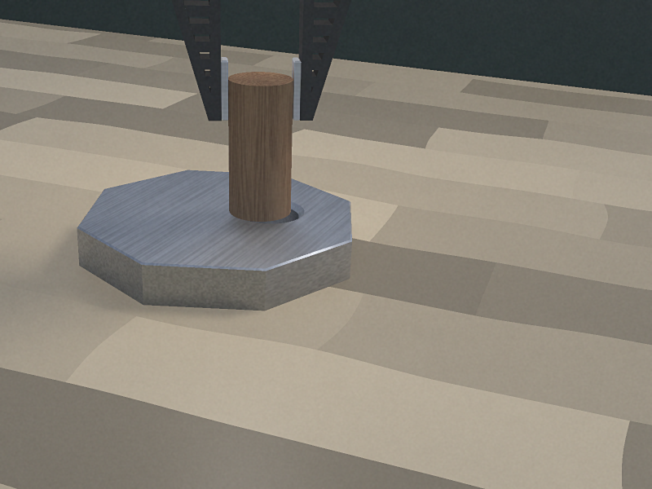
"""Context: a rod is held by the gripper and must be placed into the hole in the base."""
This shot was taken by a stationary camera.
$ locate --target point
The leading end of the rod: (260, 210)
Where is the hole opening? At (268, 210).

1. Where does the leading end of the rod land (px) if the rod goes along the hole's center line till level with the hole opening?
(259, 217)
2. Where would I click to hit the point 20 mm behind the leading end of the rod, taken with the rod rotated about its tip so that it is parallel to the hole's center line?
(261, 155)
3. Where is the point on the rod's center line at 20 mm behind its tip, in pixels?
(260, 155)
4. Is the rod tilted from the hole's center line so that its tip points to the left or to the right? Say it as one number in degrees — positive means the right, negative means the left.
1
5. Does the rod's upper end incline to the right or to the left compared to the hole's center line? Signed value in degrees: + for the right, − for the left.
-1
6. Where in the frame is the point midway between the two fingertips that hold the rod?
(260, 118)
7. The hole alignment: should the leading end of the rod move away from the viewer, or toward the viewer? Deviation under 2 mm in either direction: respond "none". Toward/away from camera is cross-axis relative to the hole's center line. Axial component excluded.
Away
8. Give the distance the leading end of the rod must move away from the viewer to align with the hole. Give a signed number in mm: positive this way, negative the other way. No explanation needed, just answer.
7
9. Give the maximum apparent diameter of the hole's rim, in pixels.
61
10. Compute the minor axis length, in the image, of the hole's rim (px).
22
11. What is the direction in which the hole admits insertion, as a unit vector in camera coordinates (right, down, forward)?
[-0.05, 0.92, 0.39]
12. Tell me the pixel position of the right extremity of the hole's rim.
(299, 211)
